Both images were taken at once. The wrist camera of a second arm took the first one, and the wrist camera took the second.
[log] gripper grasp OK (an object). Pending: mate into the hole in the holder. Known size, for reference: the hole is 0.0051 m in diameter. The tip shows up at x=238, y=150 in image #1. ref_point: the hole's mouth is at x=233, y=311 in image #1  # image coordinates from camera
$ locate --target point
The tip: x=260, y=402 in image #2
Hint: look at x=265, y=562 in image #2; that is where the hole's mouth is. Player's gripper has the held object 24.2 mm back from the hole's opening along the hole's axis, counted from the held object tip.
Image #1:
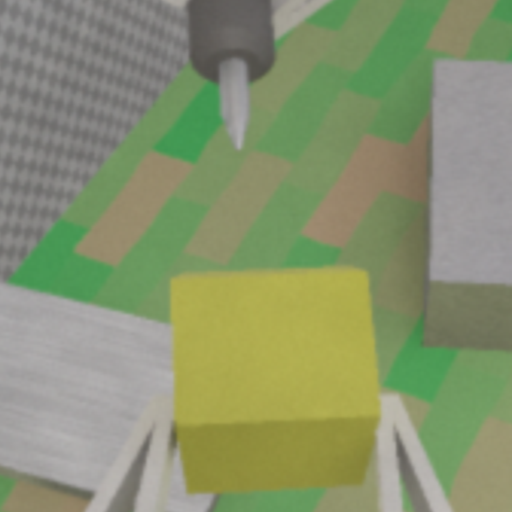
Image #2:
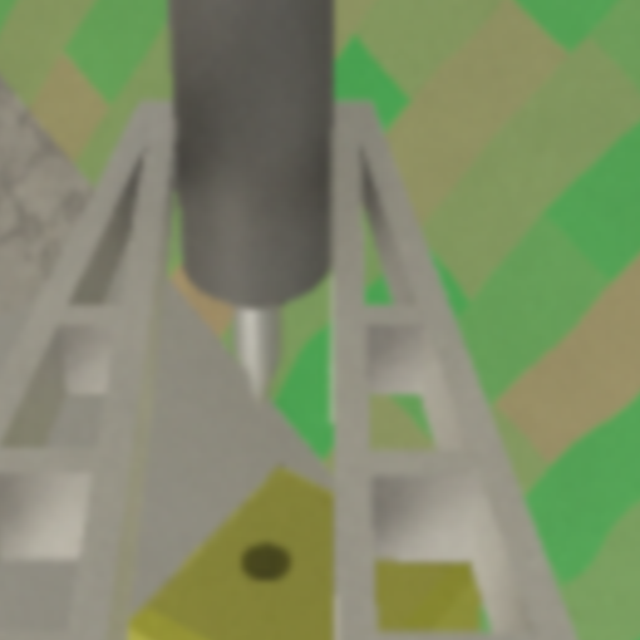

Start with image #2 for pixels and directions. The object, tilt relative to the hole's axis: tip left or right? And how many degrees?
0 deg
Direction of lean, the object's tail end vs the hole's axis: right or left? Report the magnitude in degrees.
0 deg
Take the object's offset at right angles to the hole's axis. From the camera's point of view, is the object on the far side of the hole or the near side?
The near side
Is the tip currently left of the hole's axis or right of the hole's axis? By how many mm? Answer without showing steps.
Left, 0.1 mm
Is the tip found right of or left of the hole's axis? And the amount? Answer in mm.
Left, 0.1 mm
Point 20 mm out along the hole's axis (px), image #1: x=226, y=187
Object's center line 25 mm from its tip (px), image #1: x=230, y=10
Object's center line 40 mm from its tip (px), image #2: x=251, y=15
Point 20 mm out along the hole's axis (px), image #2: x=262, y=411
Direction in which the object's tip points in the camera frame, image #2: [0.01, 0.82, 0.57]
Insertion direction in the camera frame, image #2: [0.01, 0.82, 0.57]
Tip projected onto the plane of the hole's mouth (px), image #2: x=265, y=588
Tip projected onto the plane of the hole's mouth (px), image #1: x=246, y=301
